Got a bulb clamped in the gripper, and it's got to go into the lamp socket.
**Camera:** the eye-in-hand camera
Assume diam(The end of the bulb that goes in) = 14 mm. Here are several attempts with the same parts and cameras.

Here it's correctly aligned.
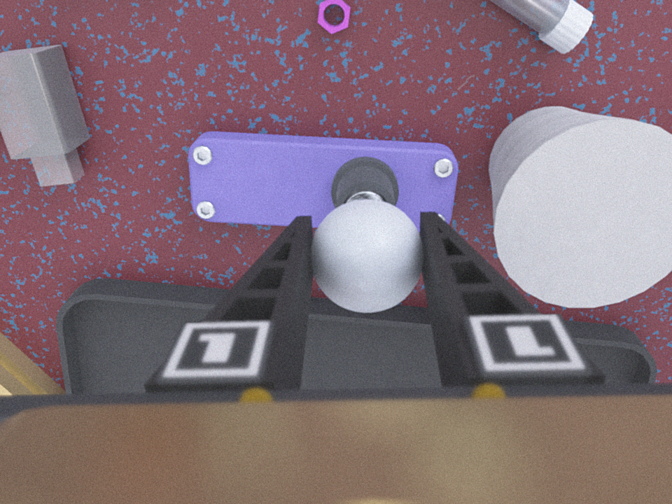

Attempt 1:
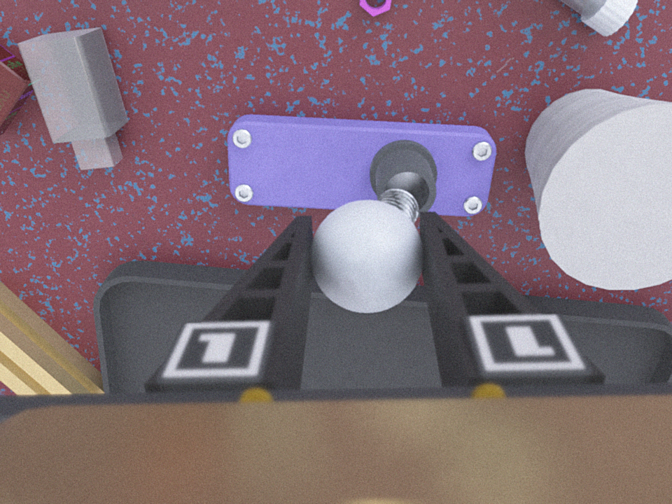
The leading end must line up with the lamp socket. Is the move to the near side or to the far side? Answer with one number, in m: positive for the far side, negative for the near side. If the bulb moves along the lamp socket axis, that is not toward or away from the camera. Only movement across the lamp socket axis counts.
-0.0017
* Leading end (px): x=398, y=207
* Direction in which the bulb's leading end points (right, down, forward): [0.35, -0.48, 0.81]

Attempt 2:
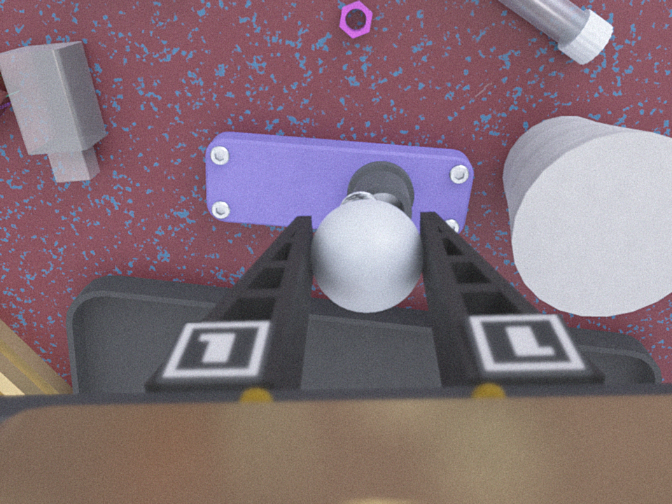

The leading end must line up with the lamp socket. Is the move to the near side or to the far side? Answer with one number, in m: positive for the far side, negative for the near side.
0.0021
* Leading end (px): x=360, y=210
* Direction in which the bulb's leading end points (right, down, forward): [-0.02, -0.44, 0.90]

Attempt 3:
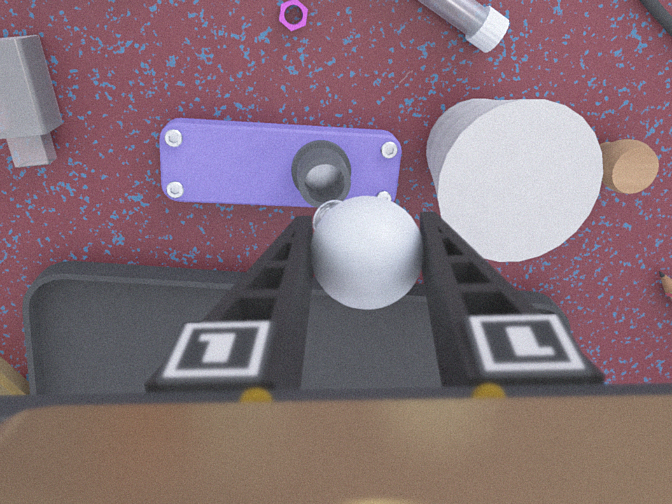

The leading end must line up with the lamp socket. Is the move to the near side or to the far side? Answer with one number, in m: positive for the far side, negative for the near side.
-0.0026

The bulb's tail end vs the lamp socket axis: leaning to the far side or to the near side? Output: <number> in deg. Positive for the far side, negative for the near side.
-1
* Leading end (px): x=333, y=220
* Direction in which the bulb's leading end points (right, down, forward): [-0.29, -0.32, 0.90]

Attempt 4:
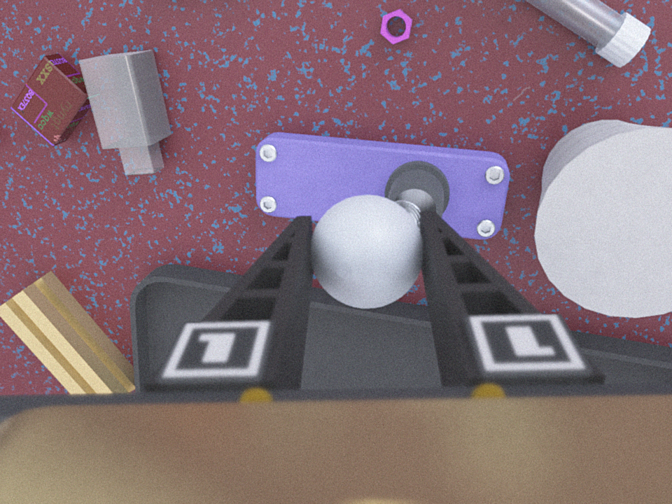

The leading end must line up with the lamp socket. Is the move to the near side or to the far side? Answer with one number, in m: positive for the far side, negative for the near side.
0.0005

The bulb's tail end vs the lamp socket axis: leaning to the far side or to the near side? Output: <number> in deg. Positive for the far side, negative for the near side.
-2
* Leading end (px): x=403, y=220
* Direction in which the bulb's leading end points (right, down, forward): [0.41, -0.31, 0.86]

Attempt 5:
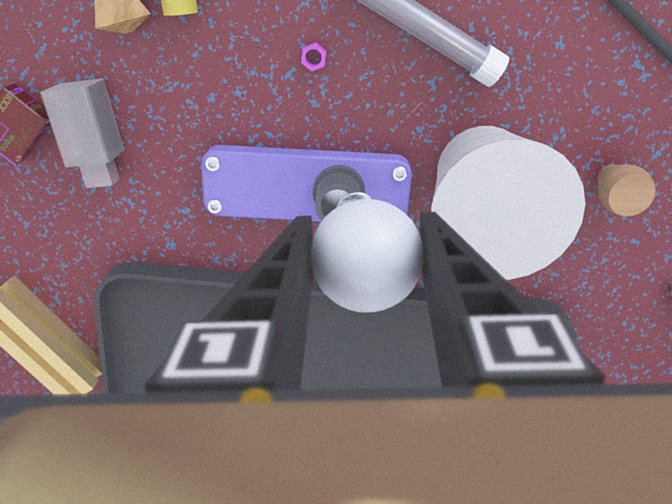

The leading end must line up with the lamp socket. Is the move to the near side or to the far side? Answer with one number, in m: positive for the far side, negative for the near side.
0.0209

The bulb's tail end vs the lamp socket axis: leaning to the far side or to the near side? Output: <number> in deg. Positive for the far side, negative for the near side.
-1
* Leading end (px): x=356, y=211
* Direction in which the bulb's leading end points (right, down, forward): [-0.06, -0.43, 0.90]

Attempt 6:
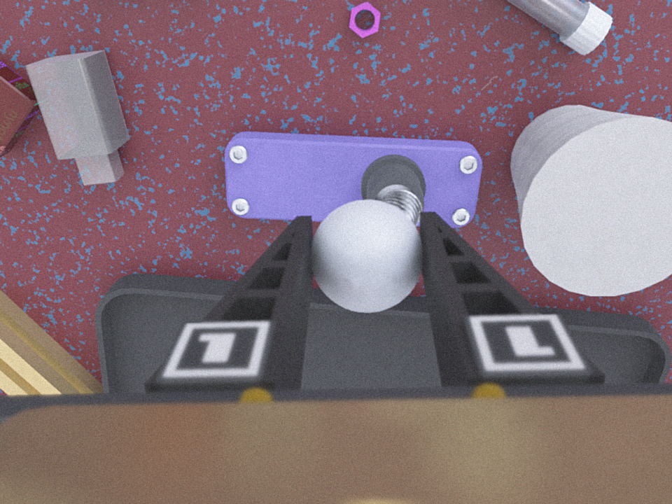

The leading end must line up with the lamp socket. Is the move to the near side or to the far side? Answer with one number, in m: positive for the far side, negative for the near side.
0.0037
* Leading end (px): x=402, y=208
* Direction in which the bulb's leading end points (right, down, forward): [0.39, -0.47, 0.79]

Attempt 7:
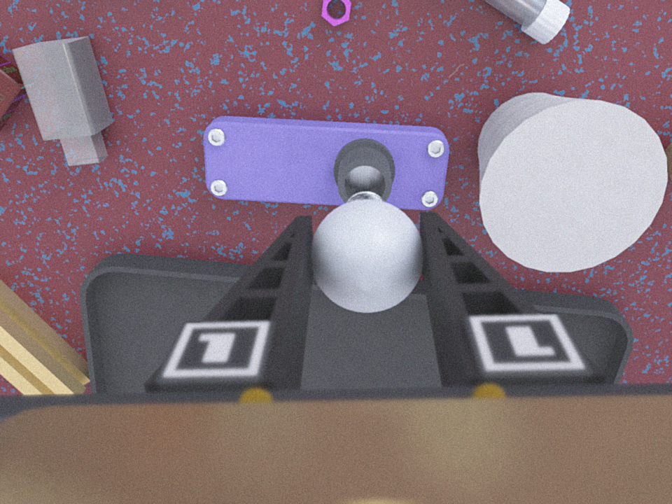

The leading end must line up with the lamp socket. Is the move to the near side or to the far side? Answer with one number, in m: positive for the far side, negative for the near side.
0.0000

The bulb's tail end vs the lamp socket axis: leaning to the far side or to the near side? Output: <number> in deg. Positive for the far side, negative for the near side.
0
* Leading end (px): x=365, y=210
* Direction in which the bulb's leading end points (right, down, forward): [0.03, -0.45, 0.89]
